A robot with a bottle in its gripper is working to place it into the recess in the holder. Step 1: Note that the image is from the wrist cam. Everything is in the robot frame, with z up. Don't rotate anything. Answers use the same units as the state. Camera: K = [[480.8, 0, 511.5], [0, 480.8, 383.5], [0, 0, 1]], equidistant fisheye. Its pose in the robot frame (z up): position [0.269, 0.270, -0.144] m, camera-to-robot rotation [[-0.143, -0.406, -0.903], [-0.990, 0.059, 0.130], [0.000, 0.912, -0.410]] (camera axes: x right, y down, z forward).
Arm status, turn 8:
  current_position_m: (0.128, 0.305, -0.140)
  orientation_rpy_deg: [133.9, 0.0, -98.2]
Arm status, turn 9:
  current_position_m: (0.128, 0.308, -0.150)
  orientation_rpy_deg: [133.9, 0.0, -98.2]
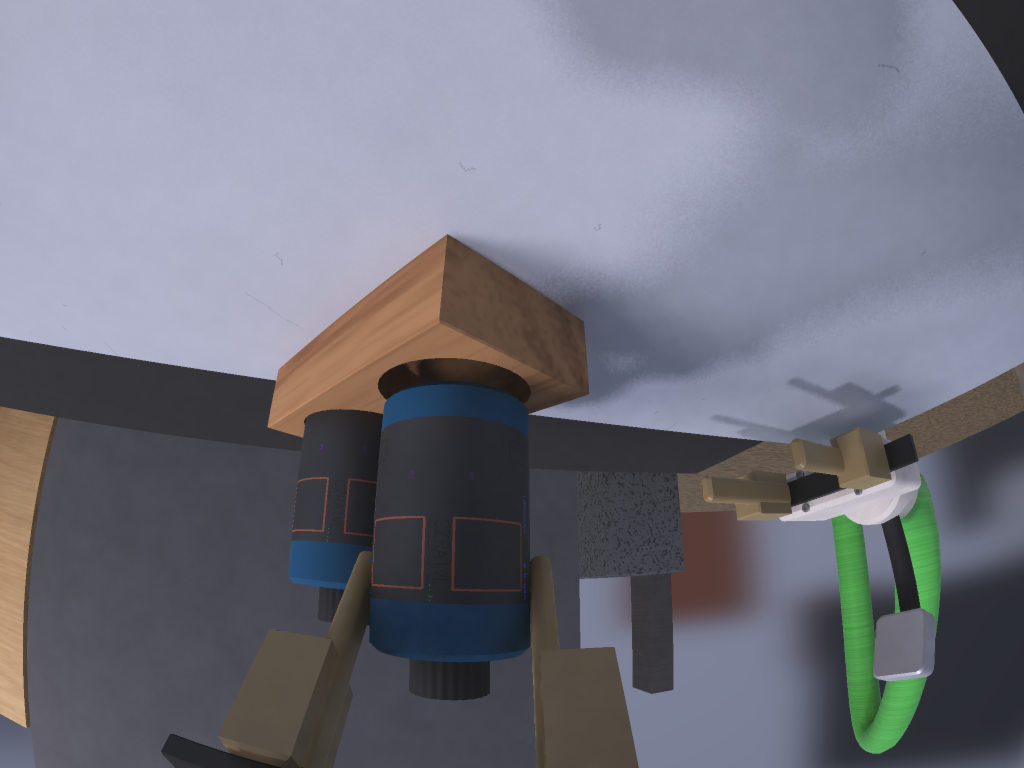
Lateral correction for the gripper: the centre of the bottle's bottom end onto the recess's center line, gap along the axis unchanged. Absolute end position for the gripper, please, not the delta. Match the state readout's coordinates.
(0.134, 0.307, -0.150)
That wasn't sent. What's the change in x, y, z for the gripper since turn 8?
(0.000, 0.003, -0.010)
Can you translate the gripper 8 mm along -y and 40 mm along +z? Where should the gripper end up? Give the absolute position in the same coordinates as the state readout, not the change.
(0.128, 0.300, -0.110)
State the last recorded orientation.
[133.9, 0.0, -98.2]
